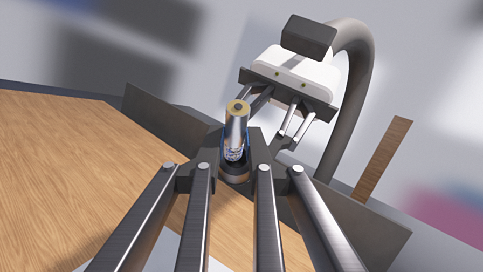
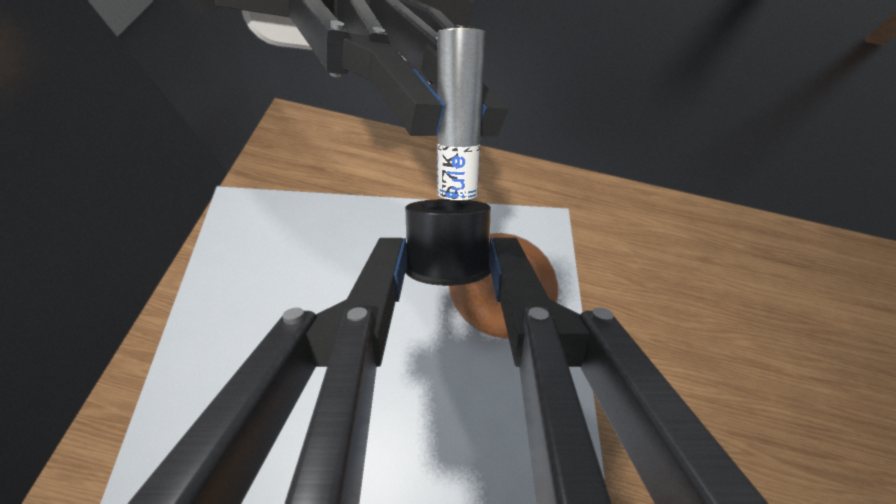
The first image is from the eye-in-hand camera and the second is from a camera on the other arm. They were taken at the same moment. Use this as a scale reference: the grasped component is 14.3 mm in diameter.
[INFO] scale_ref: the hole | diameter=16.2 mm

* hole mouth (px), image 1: (236, 157)
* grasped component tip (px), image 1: (232, 153)
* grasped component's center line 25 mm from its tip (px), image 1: (235, 133)
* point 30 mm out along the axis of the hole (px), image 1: (237, 138)
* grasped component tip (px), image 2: (457, 195)
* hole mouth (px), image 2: (447, 205)
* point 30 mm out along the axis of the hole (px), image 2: (447, 116)
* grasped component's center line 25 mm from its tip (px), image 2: (459, 120)
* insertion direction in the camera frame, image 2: [0.00, 0.95, 0.30]
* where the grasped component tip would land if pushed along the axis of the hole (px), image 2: (457, 205)
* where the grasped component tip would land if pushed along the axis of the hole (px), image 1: (232, 155)
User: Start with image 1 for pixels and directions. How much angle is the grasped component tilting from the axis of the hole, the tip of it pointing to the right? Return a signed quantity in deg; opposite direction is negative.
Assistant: -3
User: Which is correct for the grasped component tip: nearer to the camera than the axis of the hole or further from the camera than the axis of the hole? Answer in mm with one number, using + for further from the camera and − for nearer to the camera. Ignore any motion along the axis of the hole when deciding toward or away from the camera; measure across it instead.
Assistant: 1.5
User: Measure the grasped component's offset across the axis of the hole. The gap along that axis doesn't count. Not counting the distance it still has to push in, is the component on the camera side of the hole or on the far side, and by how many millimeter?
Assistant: On the far side, 1.5 mm.
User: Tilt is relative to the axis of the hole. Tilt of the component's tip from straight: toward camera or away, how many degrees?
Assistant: Toward, 7°
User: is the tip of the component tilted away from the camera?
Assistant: no
